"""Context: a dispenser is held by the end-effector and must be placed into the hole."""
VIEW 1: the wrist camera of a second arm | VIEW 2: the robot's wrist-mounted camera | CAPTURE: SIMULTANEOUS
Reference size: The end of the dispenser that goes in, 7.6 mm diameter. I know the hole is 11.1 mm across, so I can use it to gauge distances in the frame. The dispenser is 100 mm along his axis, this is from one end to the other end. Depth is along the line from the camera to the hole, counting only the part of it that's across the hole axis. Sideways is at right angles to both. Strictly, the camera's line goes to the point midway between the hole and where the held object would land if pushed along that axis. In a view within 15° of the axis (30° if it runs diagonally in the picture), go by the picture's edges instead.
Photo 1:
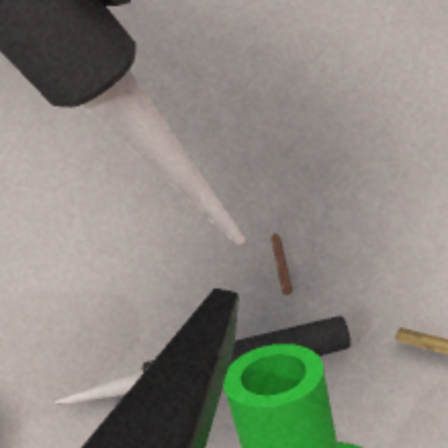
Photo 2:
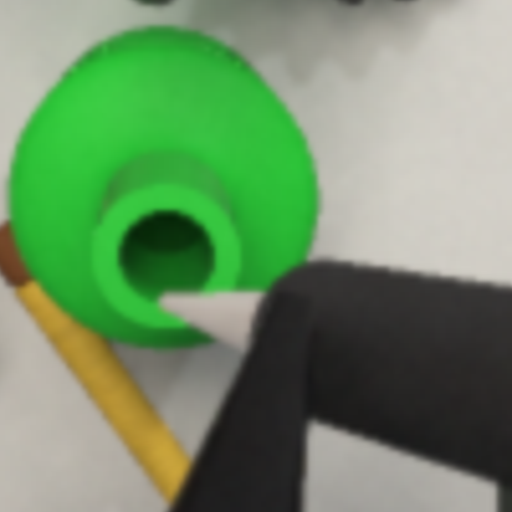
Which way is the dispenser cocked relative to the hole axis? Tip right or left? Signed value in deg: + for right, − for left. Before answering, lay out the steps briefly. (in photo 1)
Tip at x=241, y=241
30 mm back along its center line: x=91, y=70
If it were straight, that would be at x=191, y=33
The difference has a component of 106.9 px left
At about 8.52 px/mm, that's 106.9 / 8.52 = 12.5 mm
Its tail end leans asin(12.5 / 30) = 25° that way, so its tip points right
Answer: 25

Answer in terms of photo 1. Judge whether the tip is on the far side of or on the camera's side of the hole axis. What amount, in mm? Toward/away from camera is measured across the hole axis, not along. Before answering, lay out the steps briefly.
Tip at x=241, y=241, hole at x=273, y=374
Gap along the axis ≈ 26.9 mm
Pushed straight in, it lands at x=273, y=378
Its miss has a component of 4.3 px towards the camera
Scale that way ≈ 3.59 px/mm
Offset = 4.3 / 3.59 = 1.2 mm
Answer: 1.2 mm to the camera's side
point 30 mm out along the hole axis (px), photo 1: x=236, y=219
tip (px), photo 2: x=166, y=302
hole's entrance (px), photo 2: x=167, y=257
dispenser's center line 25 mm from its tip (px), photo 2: x=291, y=332
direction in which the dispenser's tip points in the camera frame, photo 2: [-0.55, -0.13, 0.82]
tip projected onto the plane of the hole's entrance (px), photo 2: x=166, y=247
